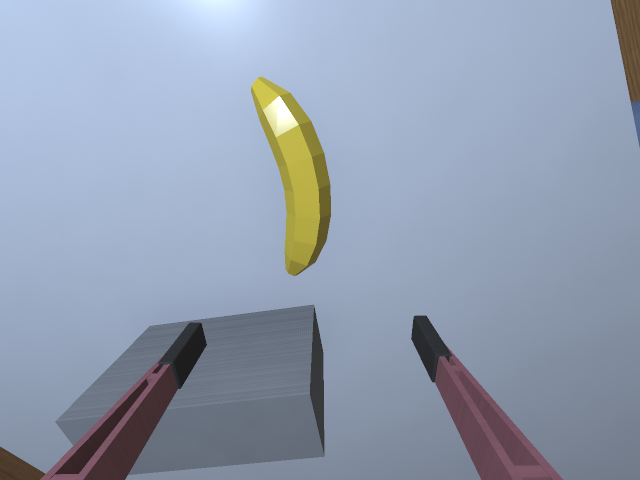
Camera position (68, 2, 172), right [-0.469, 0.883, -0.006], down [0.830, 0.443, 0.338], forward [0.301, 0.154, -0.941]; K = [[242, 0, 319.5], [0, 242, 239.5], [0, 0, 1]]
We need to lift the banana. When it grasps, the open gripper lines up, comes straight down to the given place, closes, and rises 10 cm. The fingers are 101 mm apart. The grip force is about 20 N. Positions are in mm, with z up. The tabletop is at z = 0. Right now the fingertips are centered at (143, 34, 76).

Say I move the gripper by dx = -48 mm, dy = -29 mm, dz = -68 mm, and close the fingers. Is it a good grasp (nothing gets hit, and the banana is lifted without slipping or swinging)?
Yes

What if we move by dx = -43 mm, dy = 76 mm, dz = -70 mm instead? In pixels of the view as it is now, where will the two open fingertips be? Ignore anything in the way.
(361, 267) and (496, 262)

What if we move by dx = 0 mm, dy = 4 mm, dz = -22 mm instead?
(227, 309) and (403, 303)

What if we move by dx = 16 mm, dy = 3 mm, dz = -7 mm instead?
(204, 348) and (393, 343)

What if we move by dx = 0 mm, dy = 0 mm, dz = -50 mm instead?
(237, 282) and (386, 277)
